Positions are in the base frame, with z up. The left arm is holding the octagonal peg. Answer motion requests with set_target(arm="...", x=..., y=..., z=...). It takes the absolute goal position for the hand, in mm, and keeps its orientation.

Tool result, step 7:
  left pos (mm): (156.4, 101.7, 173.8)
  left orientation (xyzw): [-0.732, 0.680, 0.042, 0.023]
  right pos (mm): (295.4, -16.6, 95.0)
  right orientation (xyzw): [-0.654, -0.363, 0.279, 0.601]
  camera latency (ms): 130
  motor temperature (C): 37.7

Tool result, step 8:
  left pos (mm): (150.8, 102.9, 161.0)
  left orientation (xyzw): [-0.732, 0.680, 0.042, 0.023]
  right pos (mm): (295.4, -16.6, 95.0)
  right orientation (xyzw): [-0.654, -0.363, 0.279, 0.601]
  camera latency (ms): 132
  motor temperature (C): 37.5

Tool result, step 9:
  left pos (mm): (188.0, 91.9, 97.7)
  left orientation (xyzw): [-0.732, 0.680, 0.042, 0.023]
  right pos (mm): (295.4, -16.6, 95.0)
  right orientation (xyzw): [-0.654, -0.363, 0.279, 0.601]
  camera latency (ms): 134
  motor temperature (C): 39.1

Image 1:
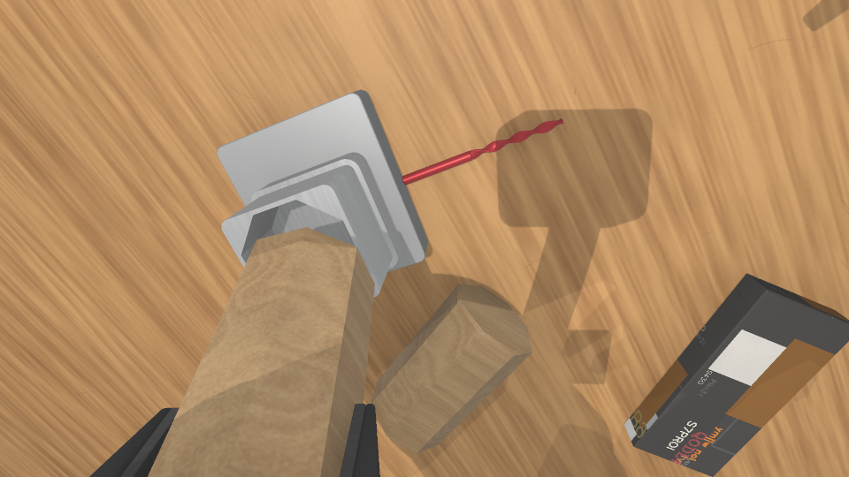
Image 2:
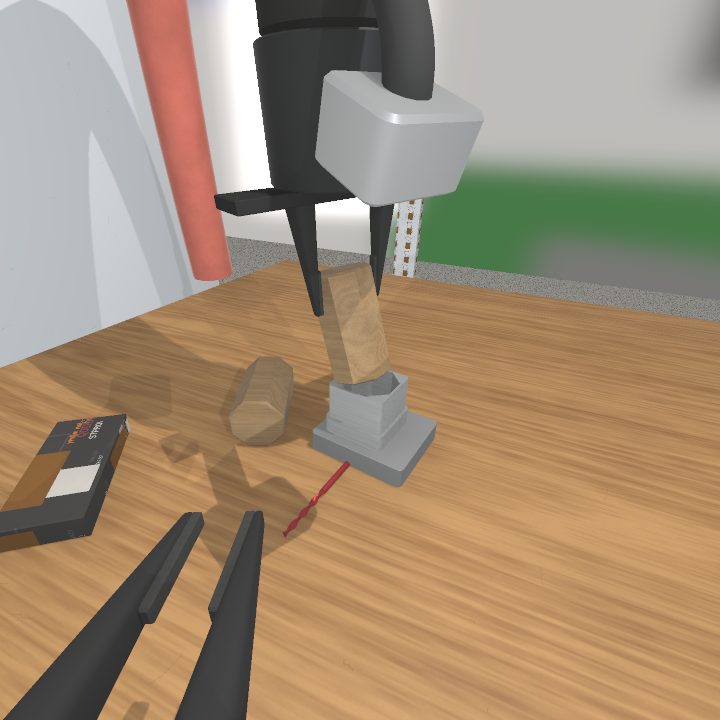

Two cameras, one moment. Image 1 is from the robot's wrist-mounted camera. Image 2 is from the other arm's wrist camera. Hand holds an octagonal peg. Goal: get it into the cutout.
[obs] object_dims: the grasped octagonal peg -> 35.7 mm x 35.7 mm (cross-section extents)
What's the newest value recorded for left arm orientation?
[-0.732, 0.680, 0.042, 0.023]

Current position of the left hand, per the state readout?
(188.0, 91.9, 97.7)

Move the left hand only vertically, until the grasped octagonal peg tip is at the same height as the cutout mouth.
set_target(arm="left", x=188.0, y=91.9, z=91.7)

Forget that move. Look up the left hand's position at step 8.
(150.8, 102.9, 161.0)
